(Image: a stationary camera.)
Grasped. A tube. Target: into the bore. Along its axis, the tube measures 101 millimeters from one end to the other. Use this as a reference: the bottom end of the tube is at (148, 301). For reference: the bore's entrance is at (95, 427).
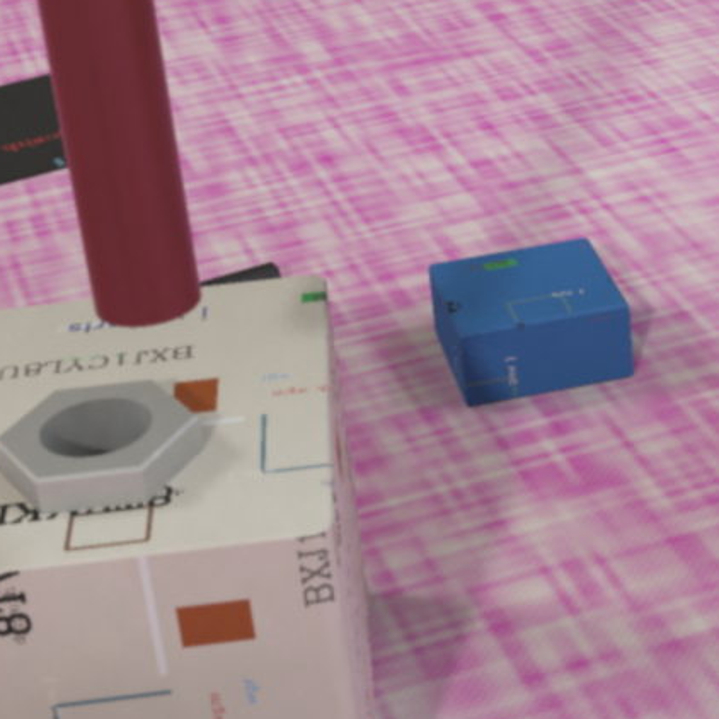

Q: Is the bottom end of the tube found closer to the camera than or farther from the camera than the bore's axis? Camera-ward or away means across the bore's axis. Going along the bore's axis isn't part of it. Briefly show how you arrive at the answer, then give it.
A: Tip at (148, 301), bore at (95, 427)
Gap along the axis ≈ 26.6 mm
Pushed straight in, it lands at (187, 527)
Its miss has a component of 116.1 px closer to the camera
Scale that way ≈ 4.76 px/mm
Offset = 116.1 / 4.76 = 24.4 mm
=> Closer

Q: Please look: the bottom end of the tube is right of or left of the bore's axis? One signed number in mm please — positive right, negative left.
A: 7.7
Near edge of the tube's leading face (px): (153, 325)
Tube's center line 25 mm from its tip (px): (107, 65)
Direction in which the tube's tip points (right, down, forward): [0.07, 0.89, 0.44]
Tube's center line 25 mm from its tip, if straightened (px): (107, 65)
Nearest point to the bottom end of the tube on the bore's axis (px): (55, 215)
